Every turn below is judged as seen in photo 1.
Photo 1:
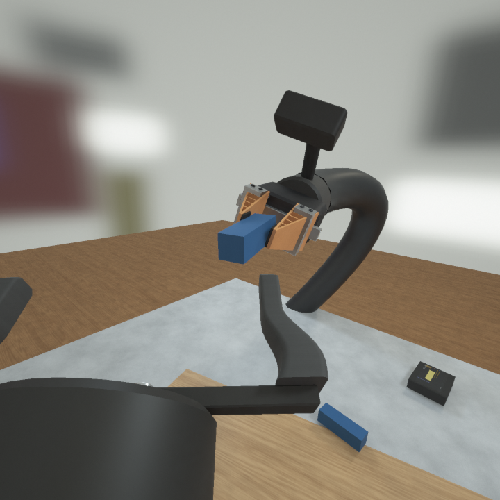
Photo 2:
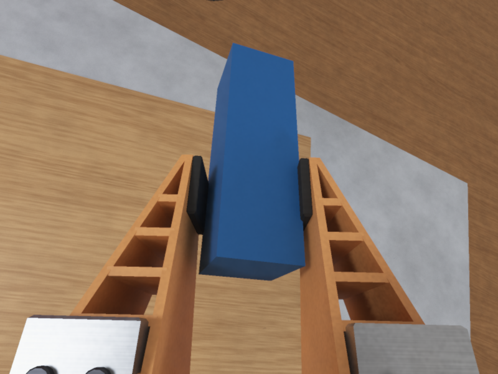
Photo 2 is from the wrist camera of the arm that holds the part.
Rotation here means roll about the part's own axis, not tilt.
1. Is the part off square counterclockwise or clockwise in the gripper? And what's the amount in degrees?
Counterclockwise, 18°

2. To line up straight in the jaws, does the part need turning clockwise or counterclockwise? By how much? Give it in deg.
Clockwise, 18°
